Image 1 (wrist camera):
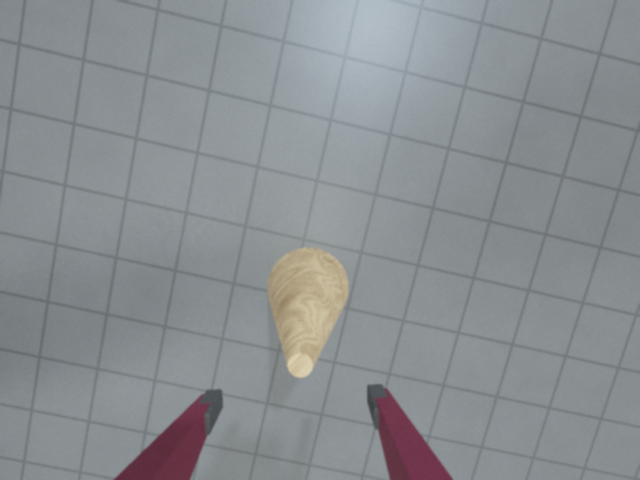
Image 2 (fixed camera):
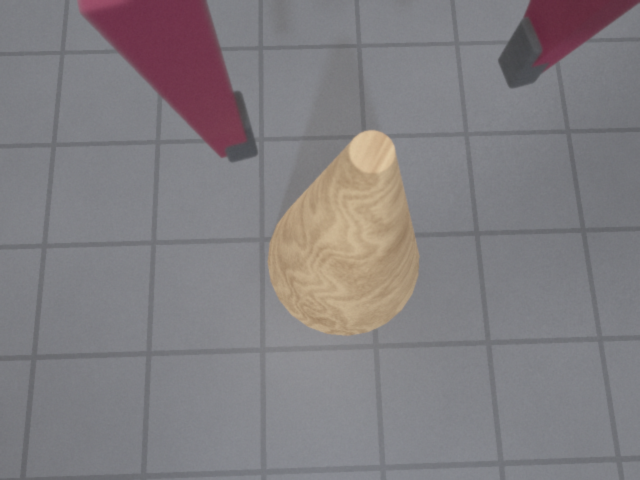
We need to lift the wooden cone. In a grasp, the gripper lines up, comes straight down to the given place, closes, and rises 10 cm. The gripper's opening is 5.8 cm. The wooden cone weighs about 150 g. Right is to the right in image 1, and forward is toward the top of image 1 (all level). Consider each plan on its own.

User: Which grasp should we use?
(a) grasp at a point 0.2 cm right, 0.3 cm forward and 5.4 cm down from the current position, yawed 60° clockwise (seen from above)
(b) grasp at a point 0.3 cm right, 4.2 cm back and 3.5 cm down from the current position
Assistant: (a)

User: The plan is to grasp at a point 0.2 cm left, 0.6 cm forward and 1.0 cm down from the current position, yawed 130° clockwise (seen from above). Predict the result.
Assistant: The fingers miss it, and close on air.

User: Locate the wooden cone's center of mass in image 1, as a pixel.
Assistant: [306, 300]

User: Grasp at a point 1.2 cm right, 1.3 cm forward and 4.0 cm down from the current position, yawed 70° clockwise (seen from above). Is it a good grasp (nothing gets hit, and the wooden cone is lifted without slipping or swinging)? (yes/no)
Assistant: no

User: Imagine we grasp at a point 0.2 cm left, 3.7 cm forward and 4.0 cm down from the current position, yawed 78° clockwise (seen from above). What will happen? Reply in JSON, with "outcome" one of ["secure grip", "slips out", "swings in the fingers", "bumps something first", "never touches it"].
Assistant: {"outcome": "bumps something first"}

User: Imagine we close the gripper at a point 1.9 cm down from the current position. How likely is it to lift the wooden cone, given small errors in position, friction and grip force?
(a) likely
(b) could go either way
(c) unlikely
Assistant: b

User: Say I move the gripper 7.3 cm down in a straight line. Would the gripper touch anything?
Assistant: No

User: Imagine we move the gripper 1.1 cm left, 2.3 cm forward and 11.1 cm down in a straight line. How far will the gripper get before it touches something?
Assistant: About 8.5 cm
